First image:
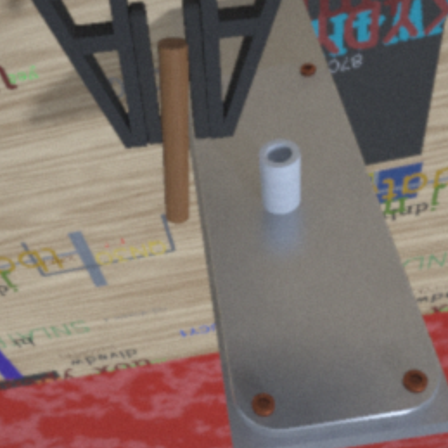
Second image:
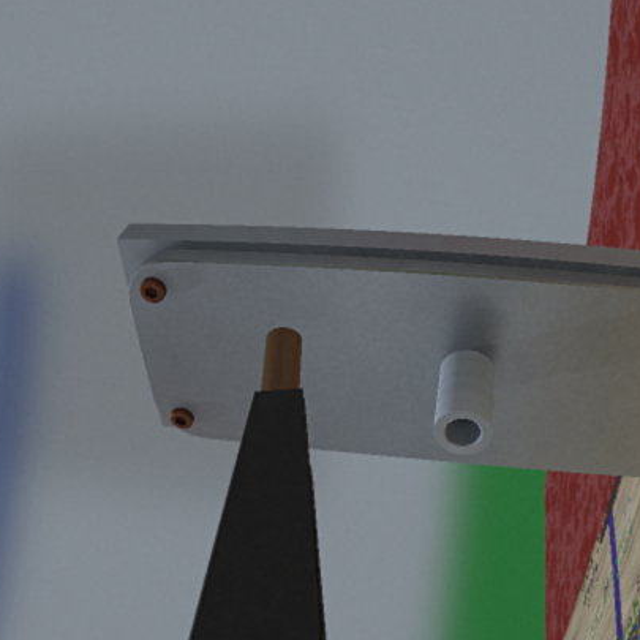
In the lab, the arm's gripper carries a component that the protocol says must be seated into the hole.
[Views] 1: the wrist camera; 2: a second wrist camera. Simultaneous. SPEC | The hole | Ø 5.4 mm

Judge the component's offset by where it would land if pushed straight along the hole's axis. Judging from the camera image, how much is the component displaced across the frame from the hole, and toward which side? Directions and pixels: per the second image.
25.5 mm toward the left
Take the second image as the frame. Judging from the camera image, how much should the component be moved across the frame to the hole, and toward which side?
25.5 mm toward the right
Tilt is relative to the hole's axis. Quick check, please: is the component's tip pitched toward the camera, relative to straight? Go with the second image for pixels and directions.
Yes
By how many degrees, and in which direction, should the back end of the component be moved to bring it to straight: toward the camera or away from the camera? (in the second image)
7°, toward the camera
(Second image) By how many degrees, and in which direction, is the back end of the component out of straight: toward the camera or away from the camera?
7°, away from the camera
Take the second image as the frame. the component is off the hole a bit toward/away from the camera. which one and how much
toward, 18.6 mm
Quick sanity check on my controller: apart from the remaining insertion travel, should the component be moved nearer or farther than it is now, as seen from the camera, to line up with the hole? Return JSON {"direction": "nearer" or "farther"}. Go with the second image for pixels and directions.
{"direction": "farther"}
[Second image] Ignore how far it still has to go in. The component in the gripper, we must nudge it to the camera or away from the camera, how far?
Away from the camera, 18.6 mm.
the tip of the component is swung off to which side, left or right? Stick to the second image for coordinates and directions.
left
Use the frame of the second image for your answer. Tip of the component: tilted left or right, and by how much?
Left by 10°
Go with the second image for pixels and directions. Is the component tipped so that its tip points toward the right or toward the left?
Its tip points toward the left.
